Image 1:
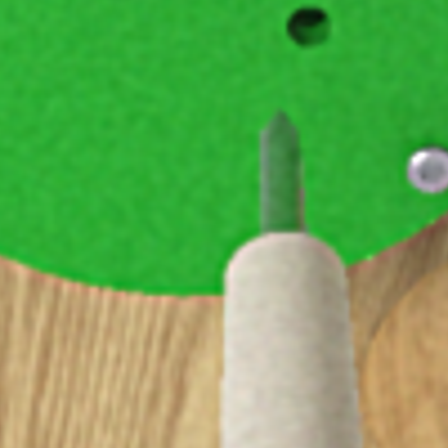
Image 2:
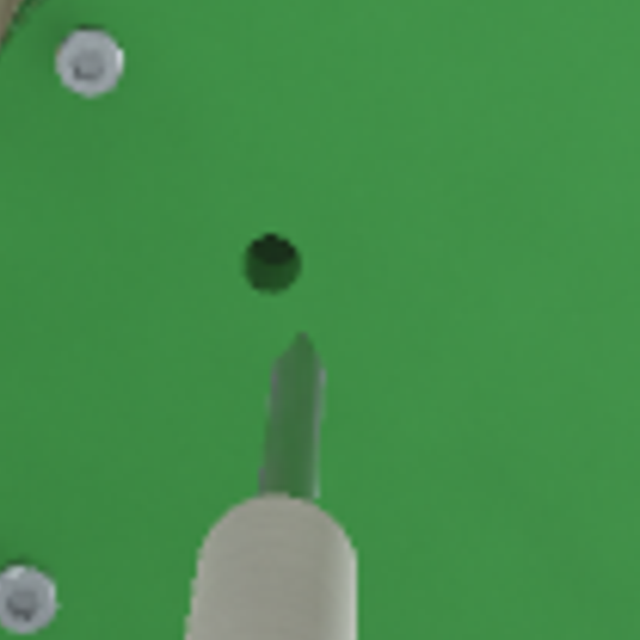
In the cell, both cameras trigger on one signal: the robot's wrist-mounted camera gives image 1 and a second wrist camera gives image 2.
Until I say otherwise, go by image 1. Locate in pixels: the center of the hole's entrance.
(308, 26)

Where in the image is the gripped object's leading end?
(279, 111)

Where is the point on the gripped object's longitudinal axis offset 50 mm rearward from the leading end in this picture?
(288, 363)

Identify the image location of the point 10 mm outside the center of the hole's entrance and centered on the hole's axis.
(311, 59)

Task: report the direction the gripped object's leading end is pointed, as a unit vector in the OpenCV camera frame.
[0.02, -0.56, 0.83]

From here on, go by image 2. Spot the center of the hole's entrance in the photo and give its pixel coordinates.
(271, 264)

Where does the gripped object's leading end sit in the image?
(302, 335)

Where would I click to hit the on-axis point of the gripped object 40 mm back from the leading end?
(275, 600)

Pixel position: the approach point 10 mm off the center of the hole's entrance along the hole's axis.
(265, 311)

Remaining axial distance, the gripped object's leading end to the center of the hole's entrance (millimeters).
19.6 mm

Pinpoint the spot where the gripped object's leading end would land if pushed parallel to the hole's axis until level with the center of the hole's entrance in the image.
(312, 241)

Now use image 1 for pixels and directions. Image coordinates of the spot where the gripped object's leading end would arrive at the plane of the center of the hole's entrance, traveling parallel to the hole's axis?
(277, 42)

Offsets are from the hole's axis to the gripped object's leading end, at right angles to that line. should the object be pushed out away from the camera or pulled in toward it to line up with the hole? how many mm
pulled in toward the camera, 2.0 mm

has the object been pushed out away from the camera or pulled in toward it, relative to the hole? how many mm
pushed out away from the camera, 2.0 mm

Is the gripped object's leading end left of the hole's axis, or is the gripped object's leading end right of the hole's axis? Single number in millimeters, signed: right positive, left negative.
-4.3

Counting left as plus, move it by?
-4.3 mm
